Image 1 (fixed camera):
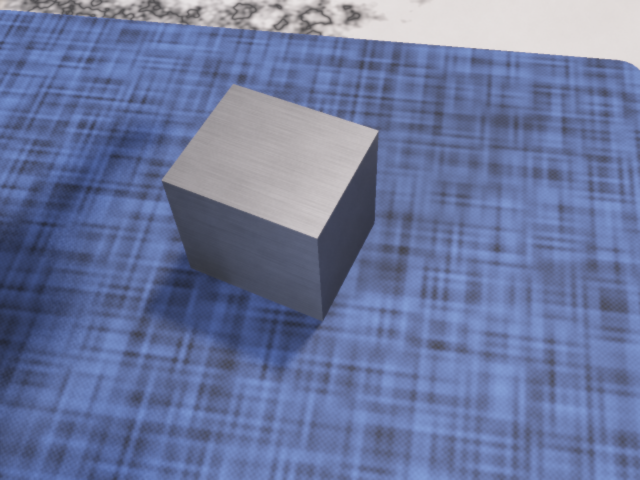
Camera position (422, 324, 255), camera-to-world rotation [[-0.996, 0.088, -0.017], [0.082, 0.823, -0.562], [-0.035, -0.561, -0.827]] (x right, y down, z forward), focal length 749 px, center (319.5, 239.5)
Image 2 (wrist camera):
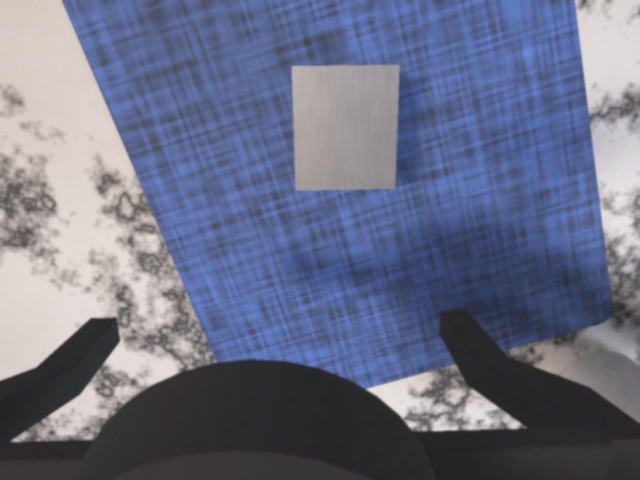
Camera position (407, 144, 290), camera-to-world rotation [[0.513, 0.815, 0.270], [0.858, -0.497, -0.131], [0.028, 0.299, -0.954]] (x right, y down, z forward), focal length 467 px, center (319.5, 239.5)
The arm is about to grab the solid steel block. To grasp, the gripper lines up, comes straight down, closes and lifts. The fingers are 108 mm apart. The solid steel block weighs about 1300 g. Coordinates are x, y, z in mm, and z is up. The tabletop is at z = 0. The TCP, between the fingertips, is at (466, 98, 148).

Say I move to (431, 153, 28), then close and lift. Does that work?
Yes.

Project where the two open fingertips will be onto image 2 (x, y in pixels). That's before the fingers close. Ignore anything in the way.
(244, 125) and (442, 123)

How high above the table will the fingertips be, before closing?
28 mm
